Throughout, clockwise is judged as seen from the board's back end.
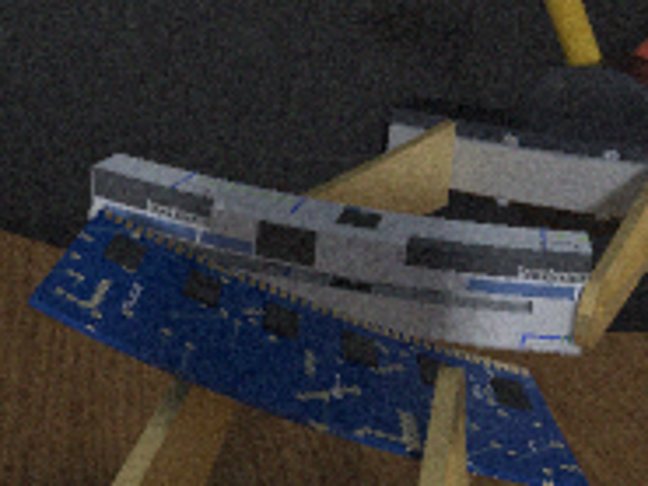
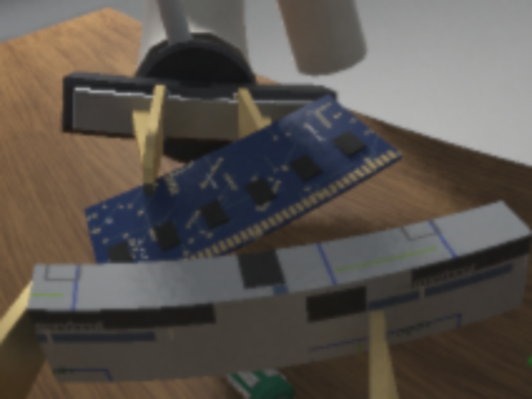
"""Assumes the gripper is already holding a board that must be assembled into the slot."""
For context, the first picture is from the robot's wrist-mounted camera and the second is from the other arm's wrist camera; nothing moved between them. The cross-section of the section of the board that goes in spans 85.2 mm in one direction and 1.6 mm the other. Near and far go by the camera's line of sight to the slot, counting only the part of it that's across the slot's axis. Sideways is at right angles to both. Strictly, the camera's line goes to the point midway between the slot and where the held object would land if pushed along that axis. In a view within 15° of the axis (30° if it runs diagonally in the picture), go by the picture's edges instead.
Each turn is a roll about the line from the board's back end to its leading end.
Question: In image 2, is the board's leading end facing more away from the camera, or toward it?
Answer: toward

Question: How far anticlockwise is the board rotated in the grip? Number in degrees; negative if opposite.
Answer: -25
